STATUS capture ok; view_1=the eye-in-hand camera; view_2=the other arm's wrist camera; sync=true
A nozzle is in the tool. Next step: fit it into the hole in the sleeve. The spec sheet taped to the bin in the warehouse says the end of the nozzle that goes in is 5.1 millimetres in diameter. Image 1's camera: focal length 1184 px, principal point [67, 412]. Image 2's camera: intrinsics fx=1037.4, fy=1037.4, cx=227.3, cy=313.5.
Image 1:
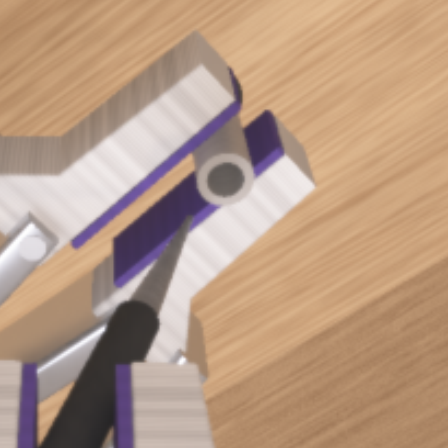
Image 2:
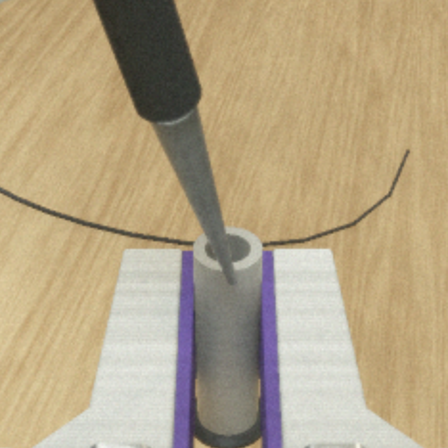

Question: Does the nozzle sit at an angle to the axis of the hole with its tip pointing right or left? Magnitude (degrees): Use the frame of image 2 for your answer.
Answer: right, 12°
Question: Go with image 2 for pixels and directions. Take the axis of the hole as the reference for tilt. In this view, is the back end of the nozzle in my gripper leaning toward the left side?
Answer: Yes
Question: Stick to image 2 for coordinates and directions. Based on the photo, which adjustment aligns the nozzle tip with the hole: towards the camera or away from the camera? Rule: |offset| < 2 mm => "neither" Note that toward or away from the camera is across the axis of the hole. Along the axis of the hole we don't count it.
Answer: away
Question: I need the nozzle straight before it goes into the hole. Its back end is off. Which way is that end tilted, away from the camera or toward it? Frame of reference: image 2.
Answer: Toward the camera.
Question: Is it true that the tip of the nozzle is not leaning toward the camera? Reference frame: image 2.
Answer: Yes
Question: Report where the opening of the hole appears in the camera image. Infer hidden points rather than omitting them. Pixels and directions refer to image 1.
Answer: [225, 180]
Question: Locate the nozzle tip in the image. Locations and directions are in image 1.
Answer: [190, 218]
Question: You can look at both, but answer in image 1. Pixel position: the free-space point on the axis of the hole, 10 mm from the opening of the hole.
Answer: [231, 210]
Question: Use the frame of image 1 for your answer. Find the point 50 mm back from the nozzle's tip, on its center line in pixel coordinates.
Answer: [94, 402]
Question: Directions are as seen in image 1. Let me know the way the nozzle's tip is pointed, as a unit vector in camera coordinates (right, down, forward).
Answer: [0.32, -0.58, 0.75]
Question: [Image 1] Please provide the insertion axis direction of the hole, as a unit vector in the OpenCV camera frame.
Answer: [0.01, -0.60, 0.80]
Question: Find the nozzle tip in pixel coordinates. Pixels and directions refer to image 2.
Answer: [232, 282]
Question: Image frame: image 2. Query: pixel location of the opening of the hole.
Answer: [227, 248]
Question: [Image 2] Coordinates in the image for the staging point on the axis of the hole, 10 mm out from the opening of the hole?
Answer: [227, 182]
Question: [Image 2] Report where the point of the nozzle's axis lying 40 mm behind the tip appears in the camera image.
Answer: [141, 21]
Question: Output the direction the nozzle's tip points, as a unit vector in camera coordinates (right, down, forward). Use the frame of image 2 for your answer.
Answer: [0.21, 0.55, 0.81]
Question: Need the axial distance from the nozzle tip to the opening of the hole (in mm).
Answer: 1.2 mm
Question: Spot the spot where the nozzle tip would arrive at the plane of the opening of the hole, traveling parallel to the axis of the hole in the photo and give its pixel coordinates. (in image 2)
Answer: [232, 289]
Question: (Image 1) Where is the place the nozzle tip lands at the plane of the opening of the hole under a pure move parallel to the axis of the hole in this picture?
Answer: [189, 214]
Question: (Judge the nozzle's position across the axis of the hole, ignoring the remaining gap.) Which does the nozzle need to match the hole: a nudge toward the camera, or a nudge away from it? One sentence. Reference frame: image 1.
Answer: It needs a nudge toward the camera.
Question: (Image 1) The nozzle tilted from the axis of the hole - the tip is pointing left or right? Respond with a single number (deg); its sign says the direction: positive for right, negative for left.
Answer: 17
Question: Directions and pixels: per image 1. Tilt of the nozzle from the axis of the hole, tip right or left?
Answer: right
